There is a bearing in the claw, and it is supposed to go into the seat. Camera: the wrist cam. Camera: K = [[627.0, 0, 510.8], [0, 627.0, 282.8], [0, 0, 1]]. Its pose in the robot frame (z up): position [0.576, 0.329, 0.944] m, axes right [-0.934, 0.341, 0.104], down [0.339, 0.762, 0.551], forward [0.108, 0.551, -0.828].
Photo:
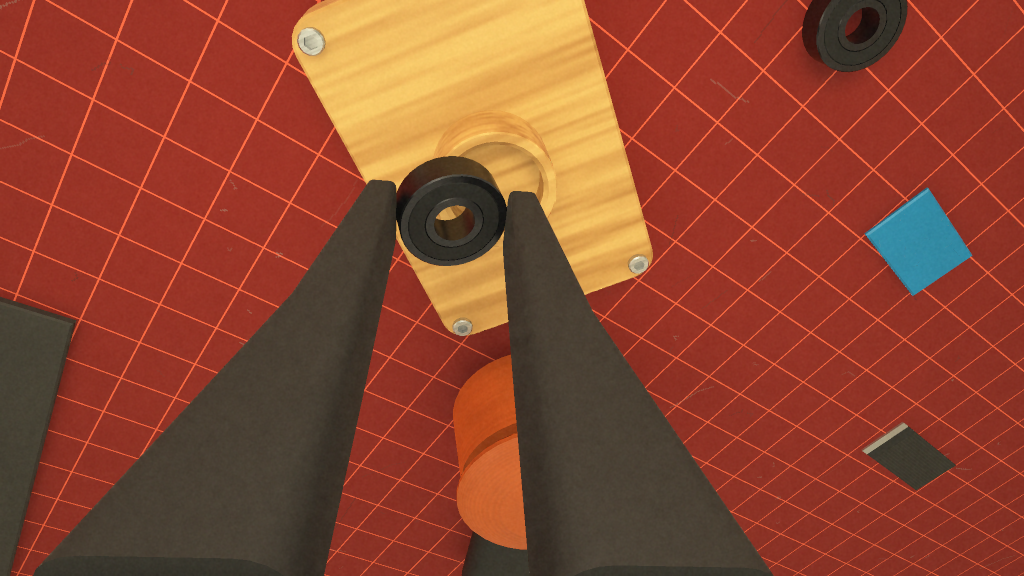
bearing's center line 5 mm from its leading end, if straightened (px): (447, 213)
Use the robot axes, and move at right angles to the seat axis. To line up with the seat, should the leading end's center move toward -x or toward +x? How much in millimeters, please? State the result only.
10.2 mm -x
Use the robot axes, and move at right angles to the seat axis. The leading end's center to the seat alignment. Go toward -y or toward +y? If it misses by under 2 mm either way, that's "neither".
+y
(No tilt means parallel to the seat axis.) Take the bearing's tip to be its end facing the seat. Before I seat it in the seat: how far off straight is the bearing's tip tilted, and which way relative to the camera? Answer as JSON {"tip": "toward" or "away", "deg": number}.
{"tip": "toward", "deg": 8}
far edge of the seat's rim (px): (500, 235)
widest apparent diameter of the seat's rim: 98 px
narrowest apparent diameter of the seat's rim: 88 px
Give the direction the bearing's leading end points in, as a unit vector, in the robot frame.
[0.12, -0.17, -0.98]
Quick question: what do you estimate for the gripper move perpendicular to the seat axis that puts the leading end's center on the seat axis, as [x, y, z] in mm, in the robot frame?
[-10.2, 7.6, 0.0]
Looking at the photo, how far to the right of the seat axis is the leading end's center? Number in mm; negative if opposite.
-11.8
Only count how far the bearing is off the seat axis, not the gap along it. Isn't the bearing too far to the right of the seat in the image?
No
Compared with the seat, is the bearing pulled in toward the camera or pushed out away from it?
Pulled in
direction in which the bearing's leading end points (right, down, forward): [-0.27, -0.63, 0.73]
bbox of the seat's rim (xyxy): [446, 146, 544, 235]
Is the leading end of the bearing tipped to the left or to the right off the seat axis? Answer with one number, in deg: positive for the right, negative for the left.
-9
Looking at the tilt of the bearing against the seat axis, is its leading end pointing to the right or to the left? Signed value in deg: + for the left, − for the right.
9
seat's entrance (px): (495, 193)
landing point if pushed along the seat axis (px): (446, 181)
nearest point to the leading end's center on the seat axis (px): (500, 215)
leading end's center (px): (447, 203)
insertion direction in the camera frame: [-0.10, -0.55, 0.83]
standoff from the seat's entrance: 12.0 mm
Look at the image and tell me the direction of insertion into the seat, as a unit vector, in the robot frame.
[0.00, 0.00, -1.00]
